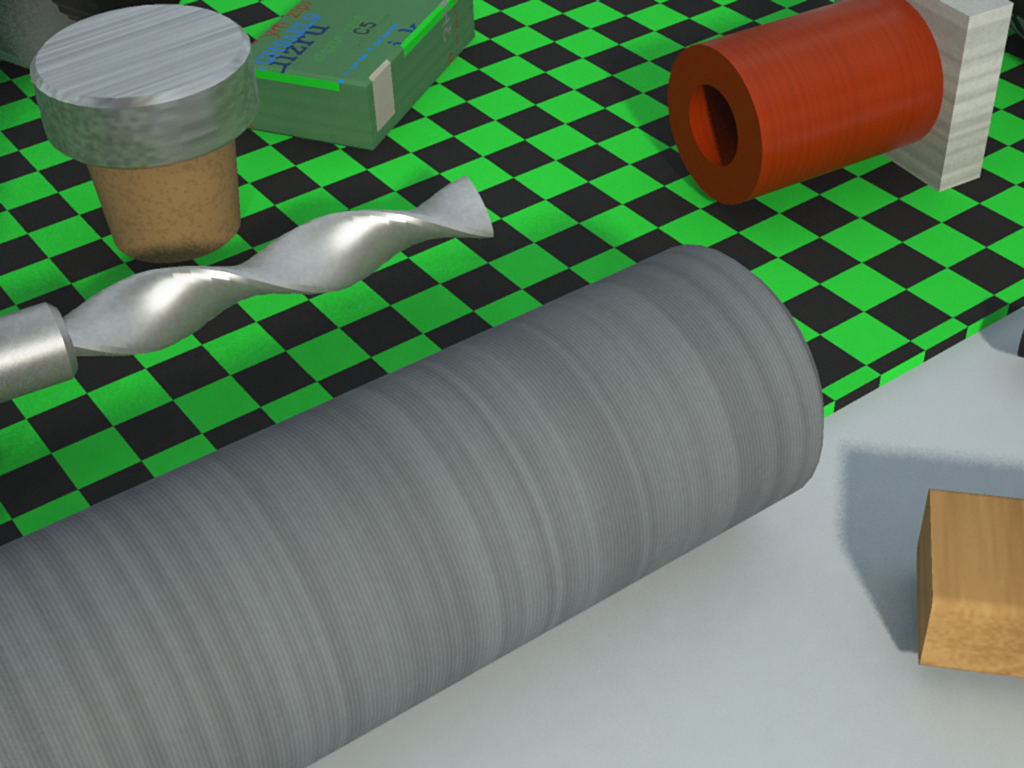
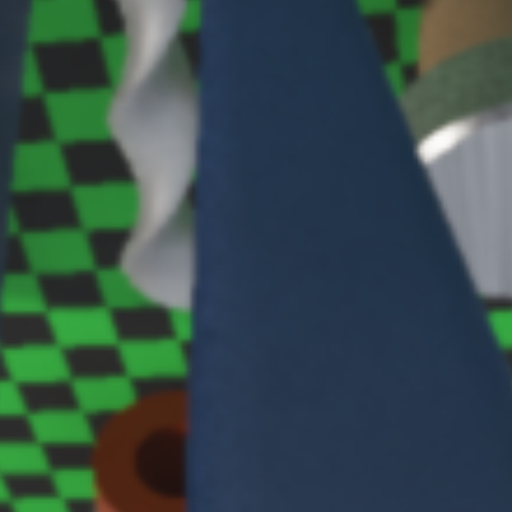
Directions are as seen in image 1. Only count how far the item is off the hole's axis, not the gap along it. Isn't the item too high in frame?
No
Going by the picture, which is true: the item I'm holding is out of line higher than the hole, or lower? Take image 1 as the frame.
lower
